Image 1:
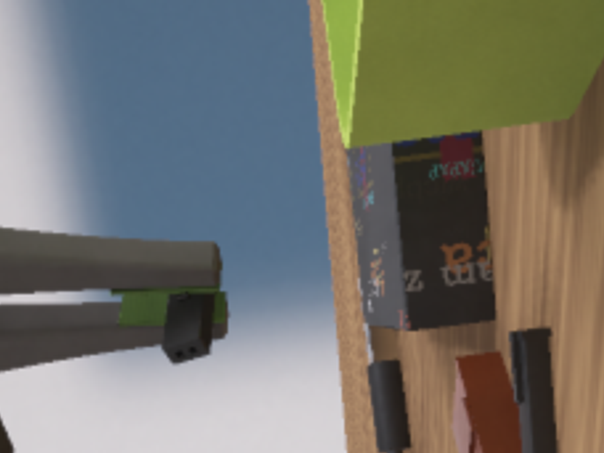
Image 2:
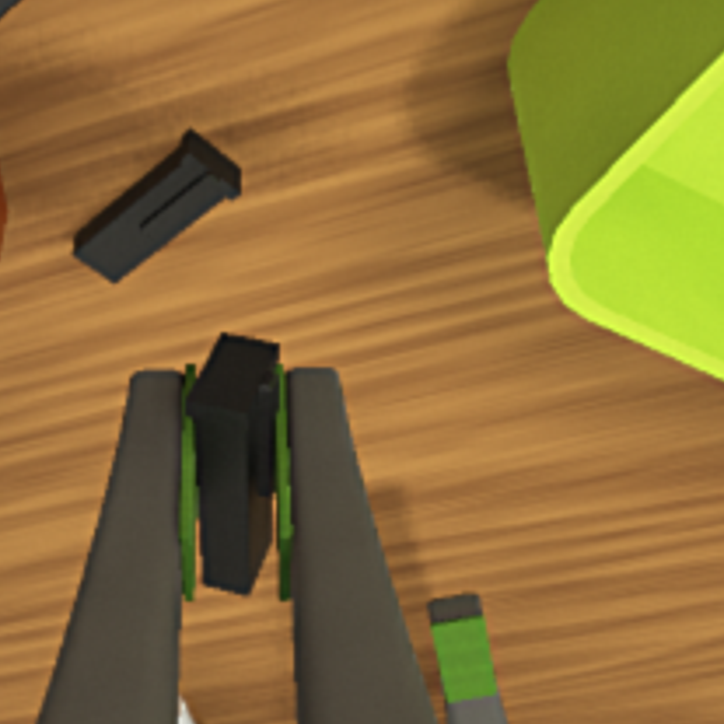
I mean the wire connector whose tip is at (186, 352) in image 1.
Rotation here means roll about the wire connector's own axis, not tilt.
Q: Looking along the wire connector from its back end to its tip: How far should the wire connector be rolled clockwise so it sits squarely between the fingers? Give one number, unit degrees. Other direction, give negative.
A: -18.5

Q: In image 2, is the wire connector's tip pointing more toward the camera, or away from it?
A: Away

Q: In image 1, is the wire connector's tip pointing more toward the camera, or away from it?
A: Toward
